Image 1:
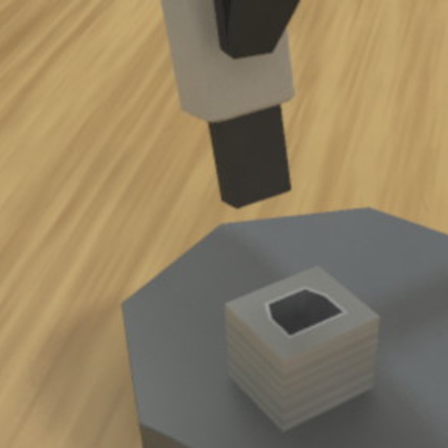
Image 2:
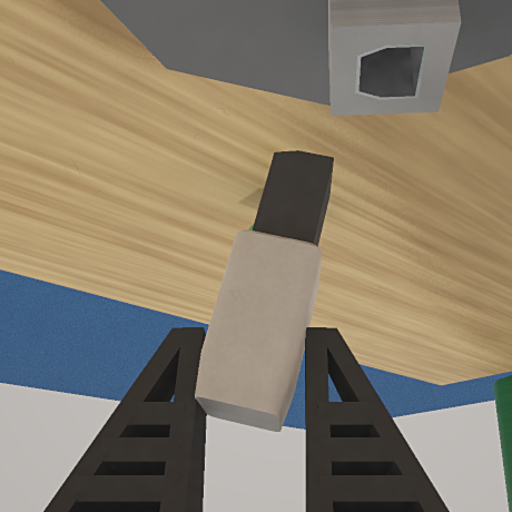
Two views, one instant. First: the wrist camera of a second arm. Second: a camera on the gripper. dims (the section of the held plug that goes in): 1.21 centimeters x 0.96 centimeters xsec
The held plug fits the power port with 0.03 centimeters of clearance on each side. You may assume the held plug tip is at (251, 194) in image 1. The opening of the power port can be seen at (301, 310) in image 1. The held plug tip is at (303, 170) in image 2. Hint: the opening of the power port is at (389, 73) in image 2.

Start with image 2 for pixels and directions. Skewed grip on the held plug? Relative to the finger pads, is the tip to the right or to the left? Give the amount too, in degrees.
right, 13°
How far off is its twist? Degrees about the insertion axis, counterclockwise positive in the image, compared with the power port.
-3
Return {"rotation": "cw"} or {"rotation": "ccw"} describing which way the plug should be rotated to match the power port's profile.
{"rotation": "ccw"}
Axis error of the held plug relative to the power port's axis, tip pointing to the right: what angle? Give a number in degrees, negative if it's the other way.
13
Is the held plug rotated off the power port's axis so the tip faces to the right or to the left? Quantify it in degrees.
right, 13°
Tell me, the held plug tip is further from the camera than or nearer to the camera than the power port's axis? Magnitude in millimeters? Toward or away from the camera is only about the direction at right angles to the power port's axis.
further, 0.5 mm
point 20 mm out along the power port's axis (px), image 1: (304, 221)
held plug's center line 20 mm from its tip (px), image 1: (235, 84)
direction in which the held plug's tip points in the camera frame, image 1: [0.12, 0.80, 0.59]
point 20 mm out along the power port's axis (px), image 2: (397, 172)
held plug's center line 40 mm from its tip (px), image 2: (241, 408)
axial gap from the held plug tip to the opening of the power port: 18.3 mm
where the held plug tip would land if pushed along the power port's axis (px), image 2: (302, 81)
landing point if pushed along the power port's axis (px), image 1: (253, 274)
